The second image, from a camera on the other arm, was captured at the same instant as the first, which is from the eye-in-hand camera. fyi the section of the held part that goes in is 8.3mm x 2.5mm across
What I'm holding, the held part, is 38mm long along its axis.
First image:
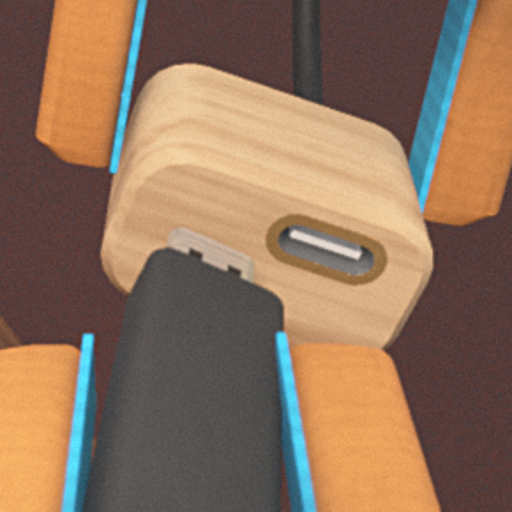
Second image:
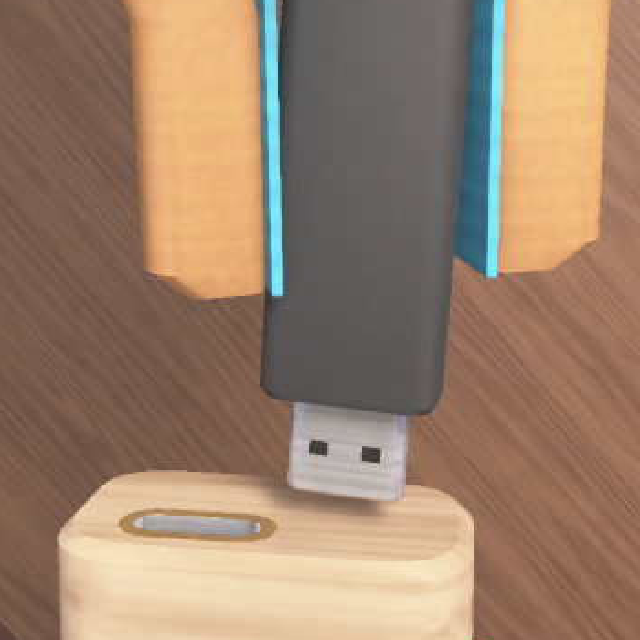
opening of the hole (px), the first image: (326, 250)
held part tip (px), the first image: (211, 251)
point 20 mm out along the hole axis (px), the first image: (348, 410)
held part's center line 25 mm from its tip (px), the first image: (187, 459)
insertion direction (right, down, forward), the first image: [0.08, -0.38, 0.92]
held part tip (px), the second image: (344, 491)
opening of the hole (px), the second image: (197, 525)
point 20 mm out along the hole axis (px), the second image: (192, 244)
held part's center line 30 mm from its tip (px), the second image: (374, 60)
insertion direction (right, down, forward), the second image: [0.01, 0.99, 0.15]
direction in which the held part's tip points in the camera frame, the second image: [-0.05, 0.98, 0.17]
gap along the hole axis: 2.3 mm
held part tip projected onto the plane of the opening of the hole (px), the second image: (344, 522)
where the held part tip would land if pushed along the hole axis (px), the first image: (211, 236)
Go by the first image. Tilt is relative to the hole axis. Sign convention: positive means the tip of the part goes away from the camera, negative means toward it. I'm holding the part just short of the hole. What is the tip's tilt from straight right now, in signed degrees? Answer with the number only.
1.6
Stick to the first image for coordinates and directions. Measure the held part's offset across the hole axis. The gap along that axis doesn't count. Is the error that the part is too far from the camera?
No
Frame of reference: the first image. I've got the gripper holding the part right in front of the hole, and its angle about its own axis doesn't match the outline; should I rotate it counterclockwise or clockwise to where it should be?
Rotate it 3.8° counterclockwise.
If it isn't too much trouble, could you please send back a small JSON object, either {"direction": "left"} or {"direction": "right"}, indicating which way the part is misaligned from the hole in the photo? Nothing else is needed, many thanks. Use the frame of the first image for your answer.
{"direction": "left"}
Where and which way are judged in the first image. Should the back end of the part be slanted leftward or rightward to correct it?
It should be slanted rightward.
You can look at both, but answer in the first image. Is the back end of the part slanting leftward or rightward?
It slants leftward.
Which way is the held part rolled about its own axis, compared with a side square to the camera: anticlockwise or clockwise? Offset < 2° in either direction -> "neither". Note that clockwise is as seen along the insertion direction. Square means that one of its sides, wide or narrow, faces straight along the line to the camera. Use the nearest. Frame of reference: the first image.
clockwise
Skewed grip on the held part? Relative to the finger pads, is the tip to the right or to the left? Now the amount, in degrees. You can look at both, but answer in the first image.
right, 6.0°
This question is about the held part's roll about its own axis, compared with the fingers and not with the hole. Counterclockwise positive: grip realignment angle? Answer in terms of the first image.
+24.9°
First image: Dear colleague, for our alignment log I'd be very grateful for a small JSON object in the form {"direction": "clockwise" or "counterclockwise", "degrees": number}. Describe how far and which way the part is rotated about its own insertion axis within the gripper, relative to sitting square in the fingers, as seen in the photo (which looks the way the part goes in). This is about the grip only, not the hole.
{"direction": "clockwise", "degrees": 24.9}
